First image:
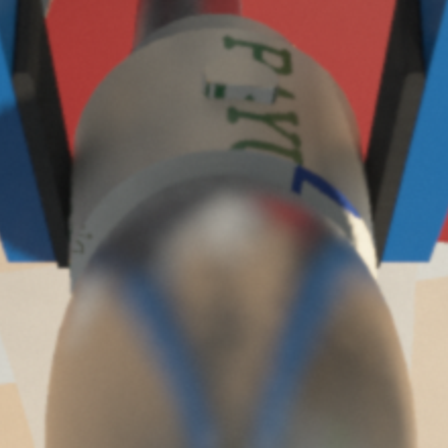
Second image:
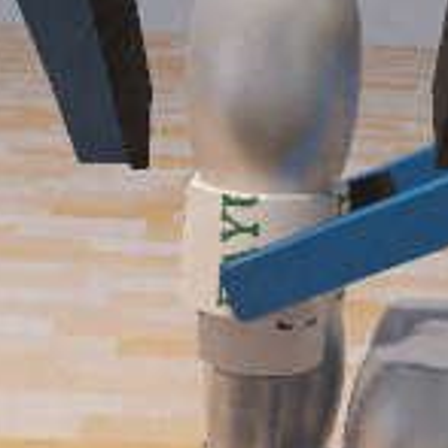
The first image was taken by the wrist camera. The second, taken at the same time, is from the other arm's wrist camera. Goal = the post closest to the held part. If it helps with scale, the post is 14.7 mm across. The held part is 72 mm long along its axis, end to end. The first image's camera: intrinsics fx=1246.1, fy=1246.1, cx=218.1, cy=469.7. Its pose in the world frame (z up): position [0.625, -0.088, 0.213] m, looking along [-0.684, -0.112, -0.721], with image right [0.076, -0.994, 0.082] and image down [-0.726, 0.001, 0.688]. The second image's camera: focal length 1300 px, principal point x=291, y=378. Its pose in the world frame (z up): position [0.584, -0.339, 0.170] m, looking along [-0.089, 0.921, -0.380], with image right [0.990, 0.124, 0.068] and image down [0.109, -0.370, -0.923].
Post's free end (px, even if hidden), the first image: x=185, y=114
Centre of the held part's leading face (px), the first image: x=215, y=114
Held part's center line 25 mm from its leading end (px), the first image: x=220, y=233
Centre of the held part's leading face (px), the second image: x=259, y=354
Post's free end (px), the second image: x=248, y=368
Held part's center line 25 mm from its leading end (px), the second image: x=265, y=230
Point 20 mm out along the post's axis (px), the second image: x=256, y=271
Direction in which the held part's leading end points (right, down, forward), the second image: [-0.06, 0.94, 0.33]
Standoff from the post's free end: 0.0041 m
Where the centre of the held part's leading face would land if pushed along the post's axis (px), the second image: x=257, y=374
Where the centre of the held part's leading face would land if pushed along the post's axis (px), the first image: x=215, y=98
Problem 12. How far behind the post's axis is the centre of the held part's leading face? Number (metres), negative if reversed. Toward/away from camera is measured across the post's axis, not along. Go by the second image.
-0.0038
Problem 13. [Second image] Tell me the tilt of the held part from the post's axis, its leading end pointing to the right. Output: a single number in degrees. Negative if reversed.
1.3
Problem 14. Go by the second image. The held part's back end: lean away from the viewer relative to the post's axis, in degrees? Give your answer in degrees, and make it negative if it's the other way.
-1.4
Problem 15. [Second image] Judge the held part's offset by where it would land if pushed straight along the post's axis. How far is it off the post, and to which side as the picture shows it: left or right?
1.9 mm to the right
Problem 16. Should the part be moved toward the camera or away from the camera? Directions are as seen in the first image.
away from the camera
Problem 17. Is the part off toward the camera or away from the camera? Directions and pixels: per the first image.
toward the camera
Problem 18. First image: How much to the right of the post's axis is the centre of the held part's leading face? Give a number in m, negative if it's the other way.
0.0036
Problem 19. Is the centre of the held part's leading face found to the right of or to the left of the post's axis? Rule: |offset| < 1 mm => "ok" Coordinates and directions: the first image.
Right
